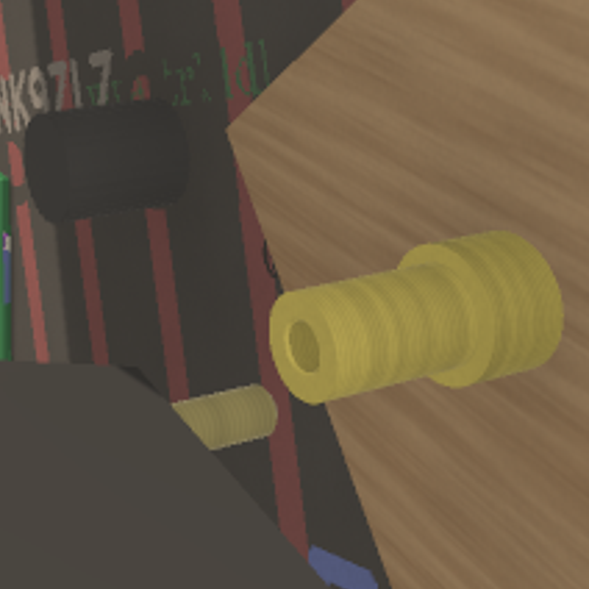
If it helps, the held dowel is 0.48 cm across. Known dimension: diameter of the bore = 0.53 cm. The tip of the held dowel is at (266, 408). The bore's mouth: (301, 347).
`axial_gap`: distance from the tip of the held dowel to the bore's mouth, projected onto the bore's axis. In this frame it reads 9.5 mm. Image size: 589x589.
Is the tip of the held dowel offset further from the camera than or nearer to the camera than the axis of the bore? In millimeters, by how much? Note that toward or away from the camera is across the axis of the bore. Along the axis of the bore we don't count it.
nearer, 6 mm
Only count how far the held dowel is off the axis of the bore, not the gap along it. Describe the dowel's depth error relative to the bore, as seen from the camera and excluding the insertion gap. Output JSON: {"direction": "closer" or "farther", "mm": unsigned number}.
{"direction": "closer", "mm": 6}
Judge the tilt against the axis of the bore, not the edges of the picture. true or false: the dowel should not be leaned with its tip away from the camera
true
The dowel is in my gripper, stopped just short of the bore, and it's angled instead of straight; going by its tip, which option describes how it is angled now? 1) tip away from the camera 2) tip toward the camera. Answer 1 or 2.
1
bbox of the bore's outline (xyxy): [286, 321, 317, 373]
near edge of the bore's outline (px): (315, 343)
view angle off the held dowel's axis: 54 degrees
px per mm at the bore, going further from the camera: 5.4
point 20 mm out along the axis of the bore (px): (127, 388)
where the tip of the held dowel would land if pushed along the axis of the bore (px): (349, 387)
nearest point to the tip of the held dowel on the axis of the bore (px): (221, 366)
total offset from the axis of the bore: 8 mm
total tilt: 5 degrees
